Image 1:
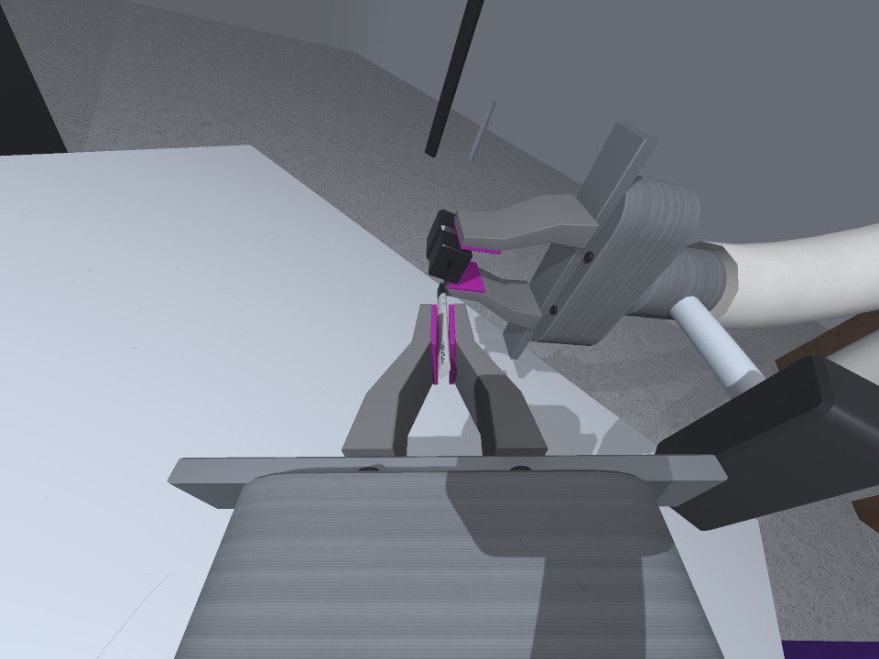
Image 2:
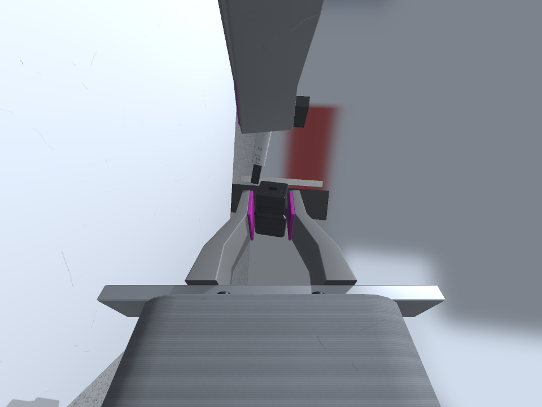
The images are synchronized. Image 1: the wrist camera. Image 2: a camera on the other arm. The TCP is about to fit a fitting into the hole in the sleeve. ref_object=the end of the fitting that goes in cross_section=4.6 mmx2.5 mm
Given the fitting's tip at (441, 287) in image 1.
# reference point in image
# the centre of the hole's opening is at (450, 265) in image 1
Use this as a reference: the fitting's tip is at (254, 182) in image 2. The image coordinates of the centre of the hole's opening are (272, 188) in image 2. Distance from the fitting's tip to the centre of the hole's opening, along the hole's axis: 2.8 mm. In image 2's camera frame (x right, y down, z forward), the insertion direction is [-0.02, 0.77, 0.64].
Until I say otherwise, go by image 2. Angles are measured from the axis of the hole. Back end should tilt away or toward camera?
toward

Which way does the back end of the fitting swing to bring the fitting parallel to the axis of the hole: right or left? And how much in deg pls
11 deg left

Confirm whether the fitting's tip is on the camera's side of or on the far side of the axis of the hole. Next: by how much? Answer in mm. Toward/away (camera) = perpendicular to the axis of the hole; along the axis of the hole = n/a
2.2 mm to the far side

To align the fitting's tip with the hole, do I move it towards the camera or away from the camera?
Towards

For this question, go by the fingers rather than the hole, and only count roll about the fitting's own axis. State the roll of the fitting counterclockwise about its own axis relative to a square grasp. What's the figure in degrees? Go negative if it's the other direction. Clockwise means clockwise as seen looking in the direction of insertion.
-21

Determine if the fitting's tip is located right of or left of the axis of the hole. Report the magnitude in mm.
10.5 mm left

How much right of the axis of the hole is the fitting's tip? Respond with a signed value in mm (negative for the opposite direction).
-10.5
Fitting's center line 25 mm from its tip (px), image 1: (442, 314)
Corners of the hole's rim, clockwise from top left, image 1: (449, 260), (455, 262), (450, 271), (444, 269)
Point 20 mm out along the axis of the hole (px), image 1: (451, 293)
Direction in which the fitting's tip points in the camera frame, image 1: [-0.01, -0.57, 0.82]
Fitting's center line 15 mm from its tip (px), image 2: (258, 159)
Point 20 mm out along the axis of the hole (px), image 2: (273, 157)
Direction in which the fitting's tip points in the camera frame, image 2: [-0.20, 0.77, 0.60]
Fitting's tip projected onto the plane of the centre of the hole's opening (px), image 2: (254, 186)
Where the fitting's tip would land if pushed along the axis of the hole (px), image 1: (441, 283)
